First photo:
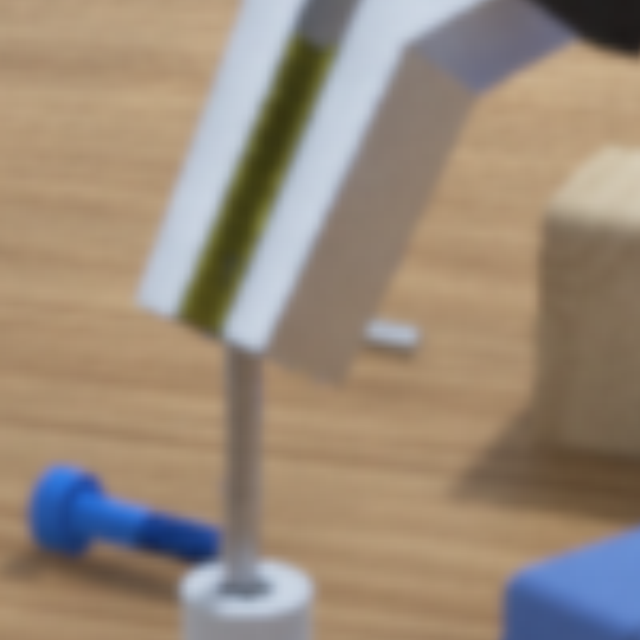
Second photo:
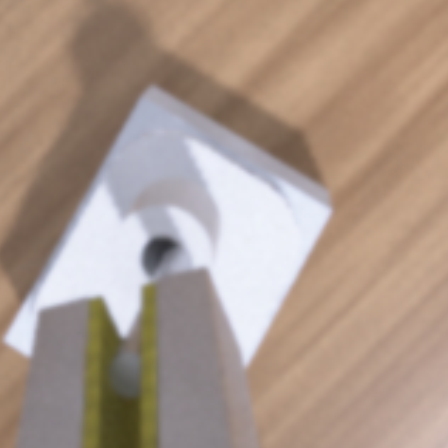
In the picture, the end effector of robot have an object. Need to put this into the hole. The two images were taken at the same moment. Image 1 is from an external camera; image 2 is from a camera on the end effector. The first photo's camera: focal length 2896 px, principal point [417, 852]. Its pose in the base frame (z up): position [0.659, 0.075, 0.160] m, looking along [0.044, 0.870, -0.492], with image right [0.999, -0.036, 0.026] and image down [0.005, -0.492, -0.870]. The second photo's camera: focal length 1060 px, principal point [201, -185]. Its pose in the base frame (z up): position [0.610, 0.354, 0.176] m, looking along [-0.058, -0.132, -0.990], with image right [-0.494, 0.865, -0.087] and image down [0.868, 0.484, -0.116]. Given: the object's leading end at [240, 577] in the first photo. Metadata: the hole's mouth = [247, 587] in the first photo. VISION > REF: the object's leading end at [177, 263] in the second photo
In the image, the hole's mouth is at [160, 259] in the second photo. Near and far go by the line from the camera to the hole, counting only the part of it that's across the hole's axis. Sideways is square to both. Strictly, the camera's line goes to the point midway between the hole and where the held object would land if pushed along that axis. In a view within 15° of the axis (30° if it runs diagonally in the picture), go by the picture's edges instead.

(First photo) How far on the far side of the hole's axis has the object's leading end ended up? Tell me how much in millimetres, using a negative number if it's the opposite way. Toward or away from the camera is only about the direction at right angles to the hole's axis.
2.2
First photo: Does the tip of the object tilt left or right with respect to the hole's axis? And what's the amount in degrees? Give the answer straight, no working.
left, 1.0 deg
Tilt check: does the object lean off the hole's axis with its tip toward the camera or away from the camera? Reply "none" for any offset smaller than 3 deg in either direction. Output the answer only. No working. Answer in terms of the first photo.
none
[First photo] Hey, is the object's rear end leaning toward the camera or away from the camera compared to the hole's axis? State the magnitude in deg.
toward, 1.1 deg
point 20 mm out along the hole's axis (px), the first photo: [246, 411]
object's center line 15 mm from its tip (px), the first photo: [242, 447]
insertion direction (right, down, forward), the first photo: [-0.03, 0.87, 0.49]
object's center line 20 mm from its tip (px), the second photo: [153, 318]
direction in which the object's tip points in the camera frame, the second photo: [0.11, 0.11, 0.99]
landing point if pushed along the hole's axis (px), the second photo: [178, 263]
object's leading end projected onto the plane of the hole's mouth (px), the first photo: [240, 579]
